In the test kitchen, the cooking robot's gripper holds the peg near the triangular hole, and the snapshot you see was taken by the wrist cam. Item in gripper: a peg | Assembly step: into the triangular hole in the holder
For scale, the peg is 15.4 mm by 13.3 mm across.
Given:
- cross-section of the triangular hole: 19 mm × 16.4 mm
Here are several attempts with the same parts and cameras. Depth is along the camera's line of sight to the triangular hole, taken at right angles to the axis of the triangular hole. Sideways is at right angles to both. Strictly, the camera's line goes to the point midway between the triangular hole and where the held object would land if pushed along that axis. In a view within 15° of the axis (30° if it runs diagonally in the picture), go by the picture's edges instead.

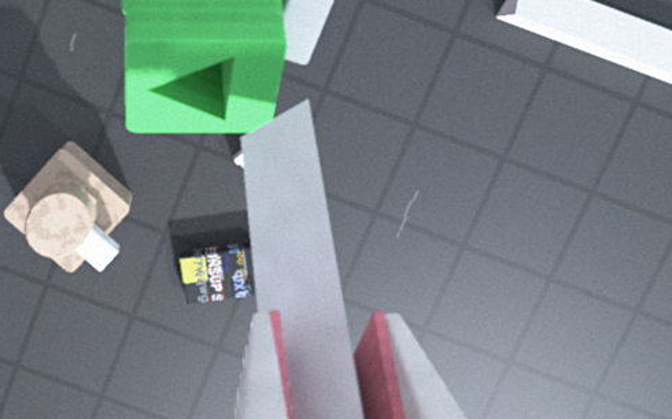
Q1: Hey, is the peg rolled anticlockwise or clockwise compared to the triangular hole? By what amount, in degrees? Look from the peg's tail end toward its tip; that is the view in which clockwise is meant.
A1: Anticlockwise, 13 degrees

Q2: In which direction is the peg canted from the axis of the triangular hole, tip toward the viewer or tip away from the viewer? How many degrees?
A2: Away, 3 degrees

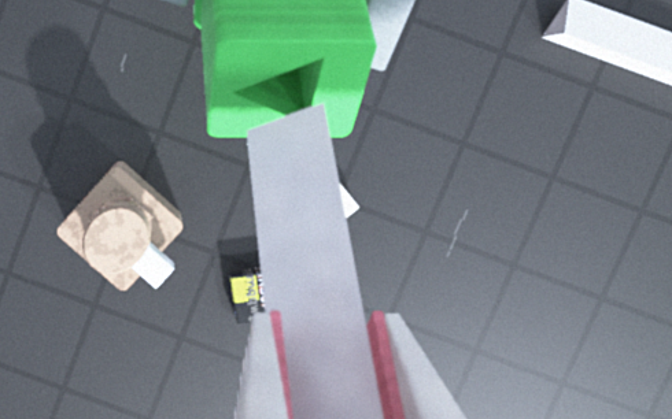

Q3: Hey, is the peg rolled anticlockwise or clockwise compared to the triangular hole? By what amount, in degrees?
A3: 0 degrees

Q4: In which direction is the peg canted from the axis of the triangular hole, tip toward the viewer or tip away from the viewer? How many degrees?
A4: 0 degrees

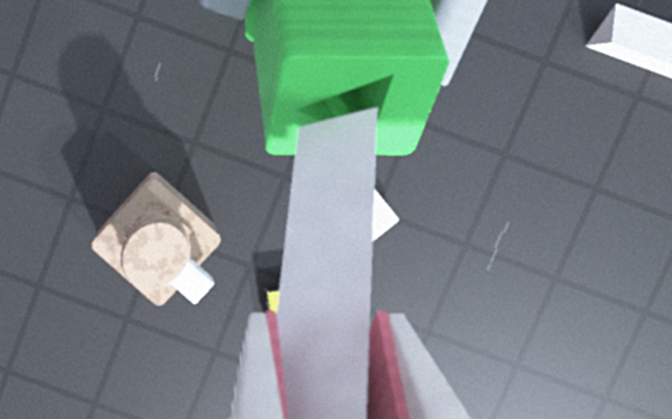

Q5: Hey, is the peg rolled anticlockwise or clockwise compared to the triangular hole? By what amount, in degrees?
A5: Anticlockwise, 3 degrees

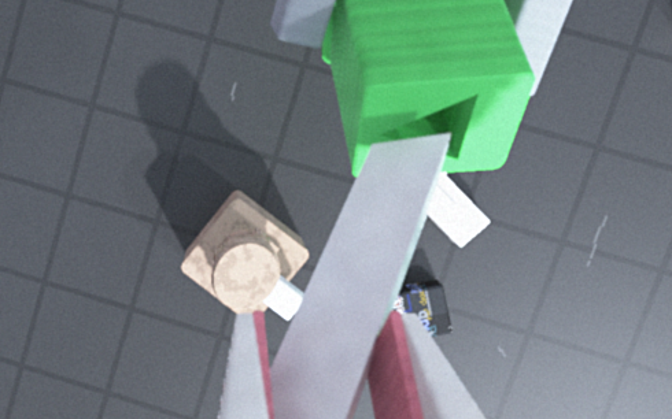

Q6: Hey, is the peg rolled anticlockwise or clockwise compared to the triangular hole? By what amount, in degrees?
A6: 0 degrees

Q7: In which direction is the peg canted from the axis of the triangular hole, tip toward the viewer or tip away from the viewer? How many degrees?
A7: Away, 14 degrees

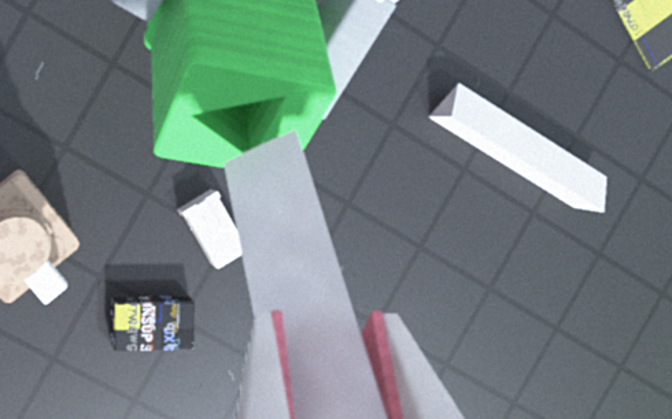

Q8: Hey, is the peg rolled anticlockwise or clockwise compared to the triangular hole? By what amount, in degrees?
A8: Anticlockwise, 15 degrees

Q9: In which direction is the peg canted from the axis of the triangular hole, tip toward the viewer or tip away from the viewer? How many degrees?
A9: Away, 7 degrees

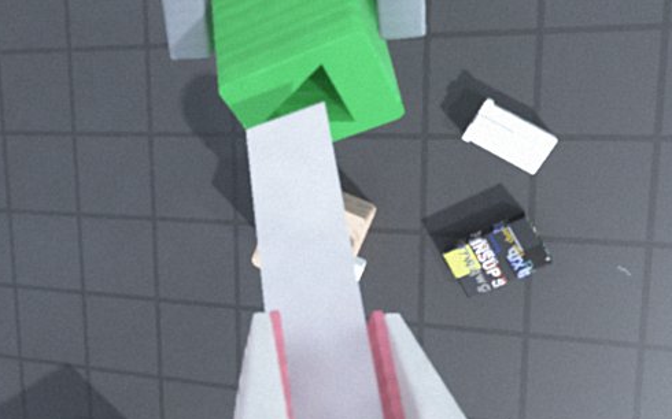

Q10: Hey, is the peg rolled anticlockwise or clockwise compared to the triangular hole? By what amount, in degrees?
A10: Clockwise, 31 degrees

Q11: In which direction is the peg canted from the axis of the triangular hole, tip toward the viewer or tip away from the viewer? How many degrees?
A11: 0 degrees
